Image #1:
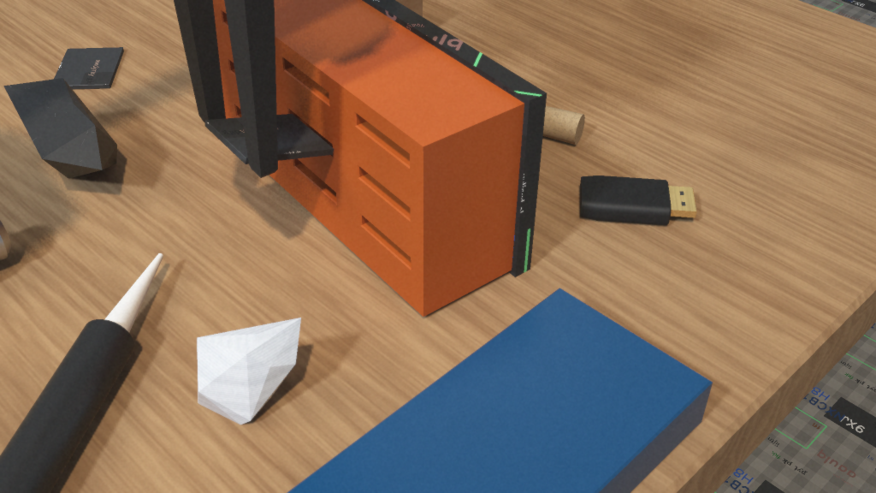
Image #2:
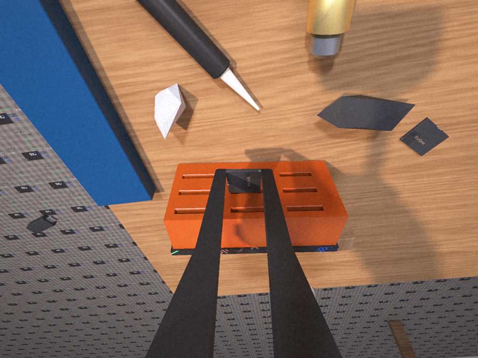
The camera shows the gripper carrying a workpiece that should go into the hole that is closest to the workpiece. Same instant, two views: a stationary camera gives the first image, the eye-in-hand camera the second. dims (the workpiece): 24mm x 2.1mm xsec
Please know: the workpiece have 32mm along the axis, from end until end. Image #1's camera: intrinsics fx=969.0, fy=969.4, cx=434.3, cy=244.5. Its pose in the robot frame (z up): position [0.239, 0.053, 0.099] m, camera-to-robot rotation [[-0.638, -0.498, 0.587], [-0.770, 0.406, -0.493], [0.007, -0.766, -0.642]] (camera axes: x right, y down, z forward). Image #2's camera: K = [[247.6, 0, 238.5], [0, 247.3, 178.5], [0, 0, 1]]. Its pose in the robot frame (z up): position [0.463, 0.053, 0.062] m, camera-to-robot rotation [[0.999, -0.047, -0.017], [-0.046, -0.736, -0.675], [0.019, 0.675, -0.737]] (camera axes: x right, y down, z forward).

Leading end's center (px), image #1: (312, 133)
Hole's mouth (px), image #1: (309, 131)
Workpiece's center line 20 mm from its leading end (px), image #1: (259, 138)
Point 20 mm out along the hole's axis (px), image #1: (255, 153)
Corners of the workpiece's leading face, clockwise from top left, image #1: (292, 113), (334, 148), (333, 154), (291, 119)
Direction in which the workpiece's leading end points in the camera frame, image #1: [0.73, -0.15, 0.66]
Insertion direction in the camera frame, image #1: [0.79, -0.39, 0.47]
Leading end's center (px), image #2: (244, 191)
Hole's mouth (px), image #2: (247, 191)
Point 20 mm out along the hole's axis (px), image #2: (248, 171)
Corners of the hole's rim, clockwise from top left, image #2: (231, 189), (264, 189), (264, 192), (231, 193)
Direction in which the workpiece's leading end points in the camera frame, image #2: [0.04, 0.49, 0.87]
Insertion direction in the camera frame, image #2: [0.01, 0.74, 0.68]
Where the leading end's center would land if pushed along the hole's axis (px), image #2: (244, 192)
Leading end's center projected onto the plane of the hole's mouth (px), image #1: (314, 133)
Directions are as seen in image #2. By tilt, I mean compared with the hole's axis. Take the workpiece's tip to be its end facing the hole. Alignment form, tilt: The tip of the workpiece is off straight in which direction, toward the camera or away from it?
The tip is off straight by 17.9° away from the camera.
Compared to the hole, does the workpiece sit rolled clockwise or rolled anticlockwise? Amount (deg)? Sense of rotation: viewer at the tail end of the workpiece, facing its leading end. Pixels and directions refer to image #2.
2.0 degrees clockwise
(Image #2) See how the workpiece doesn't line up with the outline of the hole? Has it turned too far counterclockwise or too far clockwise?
clockwise
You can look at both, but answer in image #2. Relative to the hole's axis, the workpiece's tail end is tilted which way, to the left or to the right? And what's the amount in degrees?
0.8 degrees left
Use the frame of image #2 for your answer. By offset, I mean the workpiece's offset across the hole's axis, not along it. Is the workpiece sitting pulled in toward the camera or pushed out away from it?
Pulled in toward the camera, 1 mm.
